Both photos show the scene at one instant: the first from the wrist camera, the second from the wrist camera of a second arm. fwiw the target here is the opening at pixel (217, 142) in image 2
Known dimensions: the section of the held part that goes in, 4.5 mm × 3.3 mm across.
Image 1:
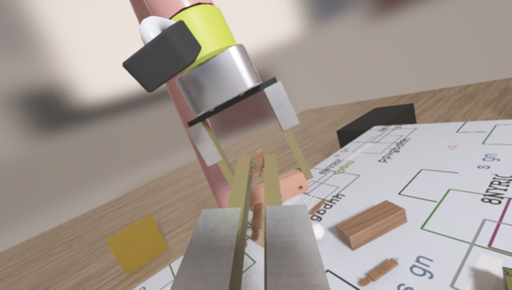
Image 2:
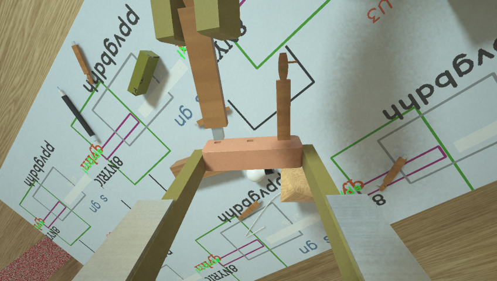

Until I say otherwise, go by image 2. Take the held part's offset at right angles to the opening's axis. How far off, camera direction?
66.1 mm too close to the camera.

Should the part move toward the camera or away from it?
away

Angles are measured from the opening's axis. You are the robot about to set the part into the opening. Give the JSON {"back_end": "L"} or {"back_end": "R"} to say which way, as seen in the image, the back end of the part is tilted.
{"back_end": "L"}

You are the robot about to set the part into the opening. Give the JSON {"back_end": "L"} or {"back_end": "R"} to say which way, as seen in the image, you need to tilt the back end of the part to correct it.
{"back_end": "R"}

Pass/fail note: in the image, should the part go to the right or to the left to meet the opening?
To the left

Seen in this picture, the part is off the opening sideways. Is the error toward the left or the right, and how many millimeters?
Toward the right, 1.3 mm
